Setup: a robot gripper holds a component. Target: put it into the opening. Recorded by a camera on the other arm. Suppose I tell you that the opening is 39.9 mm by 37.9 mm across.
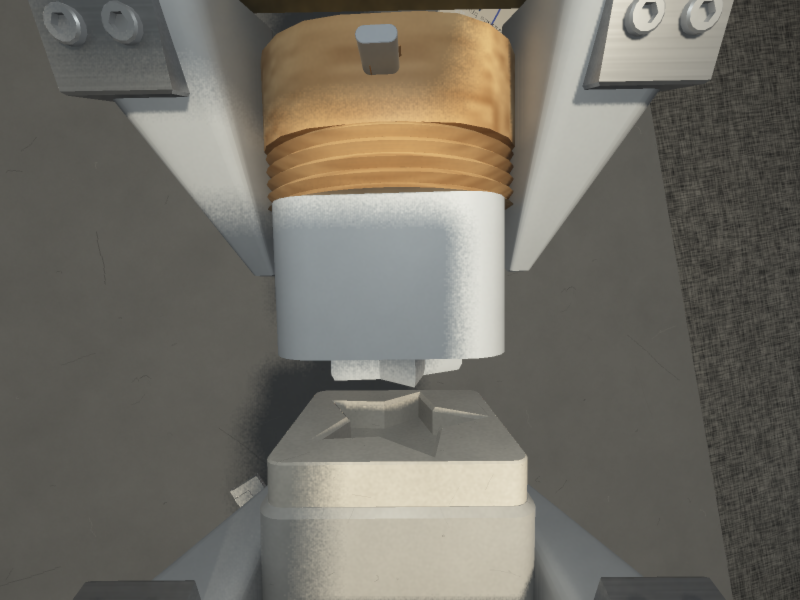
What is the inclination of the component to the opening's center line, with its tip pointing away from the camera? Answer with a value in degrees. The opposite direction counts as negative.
+1
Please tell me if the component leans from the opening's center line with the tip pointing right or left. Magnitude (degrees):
Right, 1 deg
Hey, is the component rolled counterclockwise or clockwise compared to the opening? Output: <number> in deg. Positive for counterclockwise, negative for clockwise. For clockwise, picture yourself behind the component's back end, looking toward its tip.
-2
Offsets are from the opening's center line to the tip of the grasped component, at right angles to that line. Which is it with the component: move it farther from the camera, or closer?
Move it closer to the camera, 2.5 mm.
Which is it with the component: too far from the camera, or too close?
Too far from the camera, 2.5 mm.
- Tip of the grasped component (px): (394, 370)
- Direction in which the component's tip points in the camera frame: [0.02, 1.00, 0.07]
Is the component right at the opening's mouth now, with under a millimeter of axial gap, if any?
No
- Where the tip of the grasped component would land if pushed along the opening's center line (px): (394, 413)
